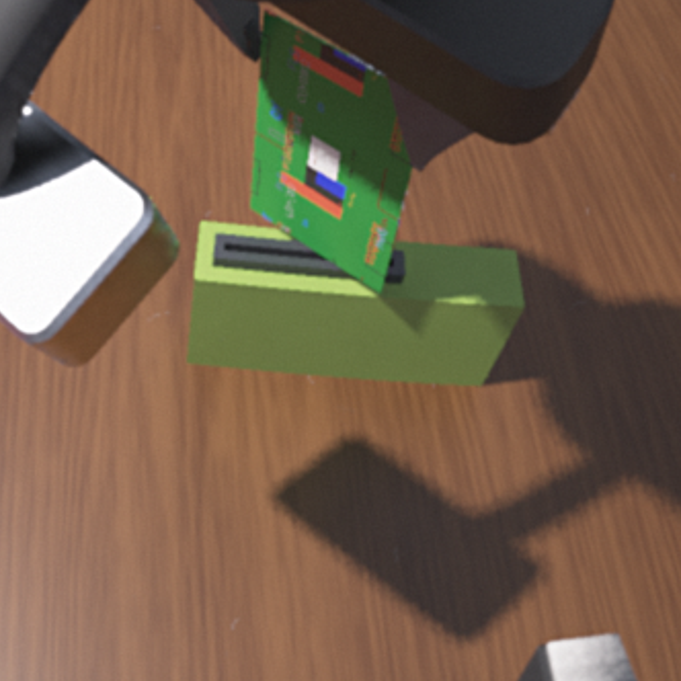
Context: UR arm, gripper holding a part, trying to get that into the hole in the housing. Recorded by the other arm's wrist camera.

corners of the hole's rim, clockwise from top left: [225, 242], [393, 258], [394, 265], [224, 249]
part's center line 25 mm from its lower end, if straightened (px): [325, 199]
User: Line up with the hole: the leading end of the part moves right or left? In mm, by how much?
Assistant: left, 1 mm
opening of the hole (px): [310, 254]
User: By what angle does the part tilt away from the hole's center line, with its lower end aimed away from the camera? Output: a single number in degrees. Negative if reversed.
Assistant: +1
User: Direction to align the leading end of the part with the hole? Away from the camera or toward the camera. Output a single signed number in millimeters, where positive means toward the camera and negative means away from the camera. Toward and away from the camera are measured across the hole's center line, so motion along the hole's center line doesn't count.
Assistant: +2
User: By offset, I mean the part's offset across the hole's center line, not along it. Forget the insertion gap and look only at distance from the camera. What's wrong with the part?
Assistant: Too far from the camera.
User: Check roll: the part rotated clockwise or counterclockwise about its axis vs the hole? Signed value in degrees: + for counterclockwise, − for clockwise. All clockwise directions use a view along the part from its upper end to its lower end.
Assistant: -37
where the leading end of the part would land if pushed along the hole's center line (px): [313, 251]
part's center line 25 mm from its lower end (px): [321, 200]
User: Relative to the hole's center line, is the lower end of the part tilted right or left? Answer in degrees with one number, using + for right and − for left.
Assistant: +3
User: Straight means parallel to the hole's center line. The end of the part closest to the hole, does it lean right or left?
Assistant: It leans right.
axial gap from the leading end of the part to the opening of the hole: 1 mm
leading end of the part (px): [314, 249]
